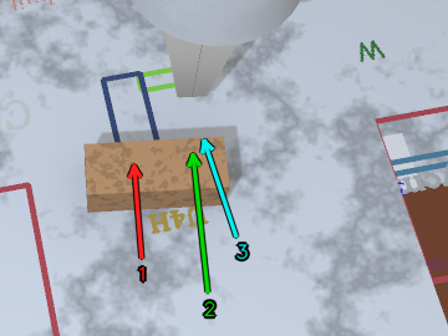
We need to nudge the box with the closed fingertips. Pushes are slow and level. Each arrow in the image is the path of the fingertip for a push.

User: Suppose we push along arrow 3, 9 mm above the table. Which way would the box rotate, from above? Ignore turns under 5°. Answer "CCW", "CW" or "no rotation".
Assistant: CCW
